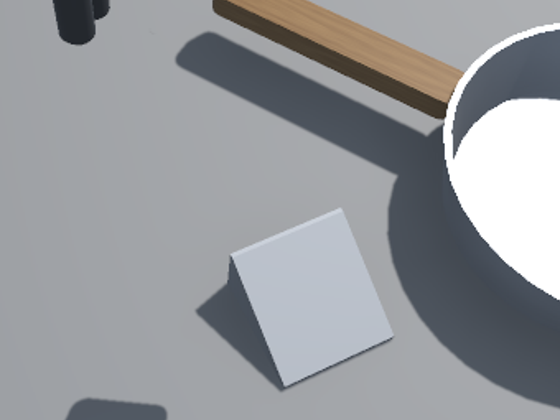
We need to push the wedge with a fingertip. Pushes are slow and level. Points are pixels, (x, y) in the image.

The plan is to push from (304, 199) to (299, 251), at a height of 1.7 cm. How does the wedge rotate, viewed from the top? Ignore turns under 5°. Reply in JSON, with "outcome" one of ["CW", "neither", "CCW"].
{"outcome": "neither"}
